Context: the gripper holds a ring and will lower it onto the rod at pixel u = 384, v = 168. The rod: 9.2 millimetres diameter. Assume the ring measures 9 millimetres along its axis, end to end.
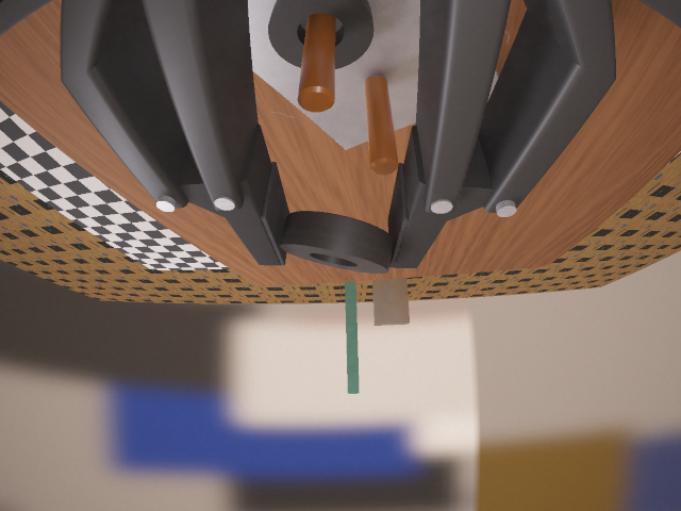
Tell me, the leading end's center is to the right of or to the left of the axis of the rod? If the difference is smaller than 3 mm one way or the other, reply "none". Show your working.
Leading end at (340, 230), rod at (384, 168)
Gap along the axis ≈ 20.3 mm
Pushed straight on, it lands at (339, 173)
Its miss has a component of 45.2 px left
Scale that way ≈ 3.1 px/mm
Offset = 45.2 / 3.1 = 14.6 mm
So: Left

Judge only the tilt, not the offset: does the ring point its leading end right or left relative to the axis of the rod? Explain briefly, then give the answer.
Leading end at (340, 230)
10 mm back along its center line: (332, 262)
If it were straight, that would be at (340, 262)
The difference has a component of 8.6 px left
At about 3.42 px/mm, that's 8.6 / 3.42 = 2.5 mm
Its rear end leans asin(2.5 / 10) = 14° that way, so its leading end points right
So: Right

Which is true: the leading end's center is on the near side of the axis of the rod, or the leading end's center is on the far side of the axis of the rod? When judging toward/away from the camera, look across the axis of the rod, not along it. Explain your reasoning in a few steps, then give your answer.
Leading end at (340, 230), rod at (384, 168)
Gap along the axis ≈ 20.3 mm
Pushed straight on, it lands at (339, 173)
Its miss has a component of 2.4 px to the far side
Scale that way ≈ 1.72 px/mm
Offset = 2.4 / 1.72 = 1.4 mm
So: Far side

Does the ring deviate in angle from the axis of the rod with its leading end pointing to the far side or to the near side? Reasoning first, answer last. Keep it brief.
Leading end at (340, 230)
10 mm back along its center line: (332, 262)
If it were straight, that would be at (340, 262)
The difference has a component of 1.7 px to the far side
At about 1.12 px/mm, that's 1.7 / 1.12 = 1.5 mm
Its rear end leans asin(1.5 / 10) = 9° that way, so its leading end points to the near side
So: Near side

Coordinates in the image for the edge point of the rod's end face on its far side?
(384, 174)

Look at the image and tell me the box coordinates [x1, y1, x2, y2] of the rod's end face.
[373, 162, 395, 174]

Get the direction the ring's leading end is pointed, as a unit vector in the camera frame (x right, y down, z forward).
[0.22, -0.96, 0.15]

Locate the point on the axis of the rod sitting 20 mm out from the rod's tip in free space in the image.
(389, 225)
